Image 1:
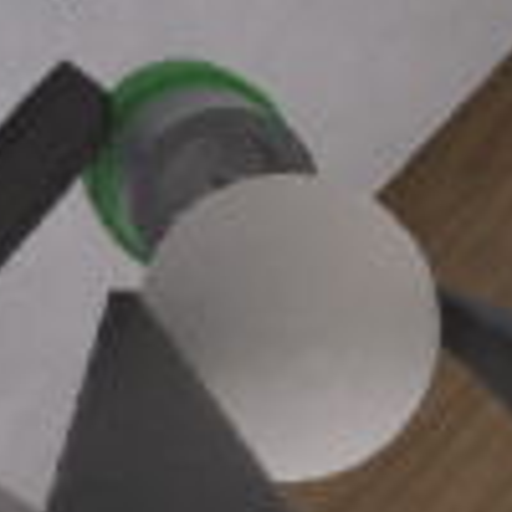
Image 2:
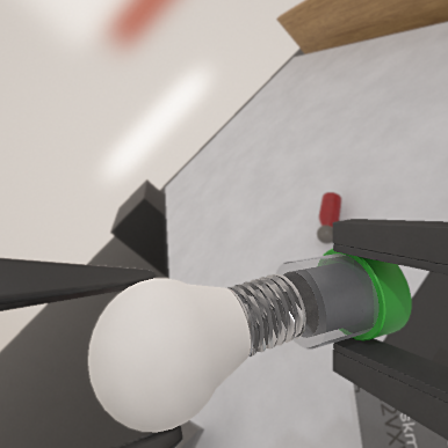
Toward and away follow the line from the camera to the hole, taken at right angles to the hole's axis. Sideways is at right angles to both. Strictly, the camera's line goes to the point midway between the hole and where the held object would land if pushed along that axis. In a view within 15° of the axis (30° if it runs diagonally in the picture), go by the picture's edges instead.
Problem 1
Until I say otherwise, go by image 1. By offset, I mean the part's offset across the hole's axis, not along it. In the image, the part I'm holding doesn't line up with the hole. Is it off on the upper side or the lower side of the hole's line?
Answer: lower
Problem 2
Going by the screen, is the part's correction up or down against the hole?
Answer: The correction is up on the screen.
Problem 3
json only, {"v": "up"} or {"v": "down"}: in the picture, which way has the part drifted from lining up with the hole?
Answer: {"v": "down"}
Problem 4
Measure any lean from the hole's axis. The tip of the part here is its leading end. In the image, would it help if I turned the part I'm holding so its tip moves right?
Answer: No
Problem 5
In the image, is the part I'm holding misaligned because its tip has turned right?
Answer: Yes
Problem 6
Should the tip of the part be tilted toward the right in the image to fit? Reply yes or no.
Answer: no
